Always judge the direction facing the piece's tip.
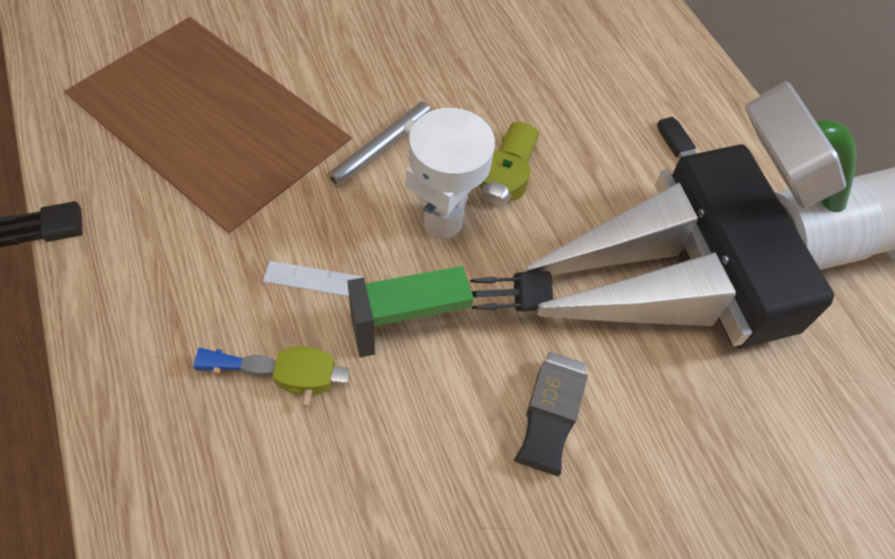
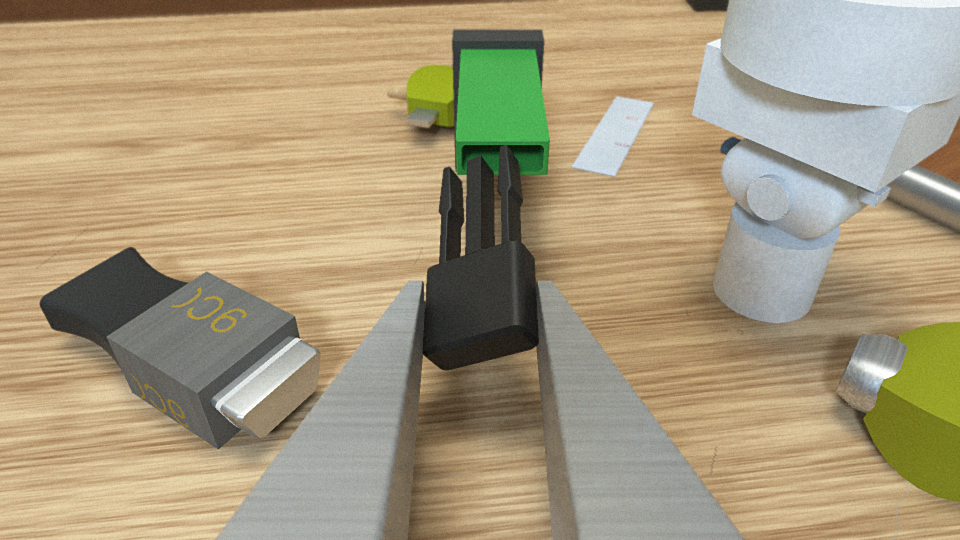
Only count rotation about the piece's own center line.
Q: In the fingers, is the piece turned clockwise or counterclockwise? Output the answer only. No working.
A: clockwise
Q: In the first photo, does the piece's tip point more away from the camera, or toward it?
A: toward
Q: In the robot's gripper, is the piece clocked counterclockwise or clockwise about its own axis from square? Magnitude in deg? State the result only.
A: clockwise, 28°
